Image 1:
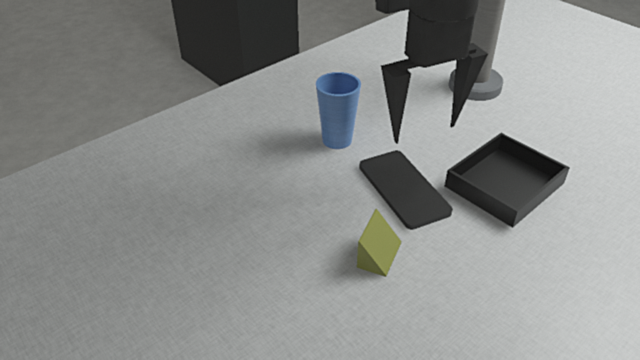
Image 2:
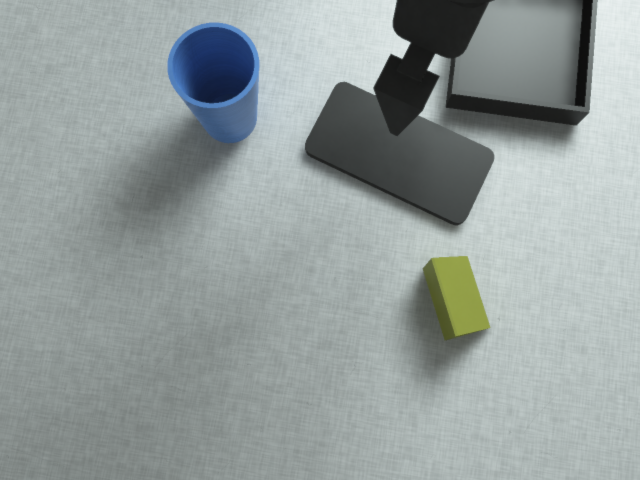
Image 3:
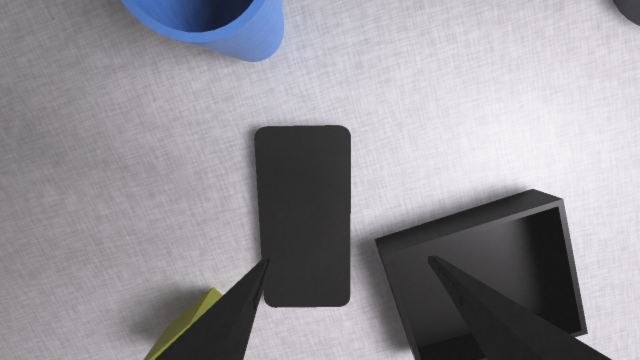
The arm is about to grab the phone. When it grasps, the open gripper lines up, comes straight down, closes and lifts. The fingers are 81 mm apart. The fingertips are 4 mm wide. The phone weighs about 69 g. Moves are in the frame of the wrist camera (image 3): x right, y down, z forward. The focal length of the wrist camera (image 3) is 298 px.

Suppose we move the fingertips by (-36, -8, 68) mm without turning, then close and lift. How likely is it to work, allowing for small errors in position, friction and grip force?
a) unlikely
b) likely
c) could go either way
a

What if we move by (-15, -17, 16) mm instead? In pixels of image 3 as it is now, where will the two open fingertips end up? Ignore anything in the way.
(249, 225) and (391, 222)

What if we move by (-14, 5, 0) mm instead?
(243, 270) and (400, 268)

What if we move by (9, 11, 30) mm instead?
(293, 266) and (424, 264)

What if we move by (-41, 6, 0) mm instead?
(192, 273) and (349, 271)
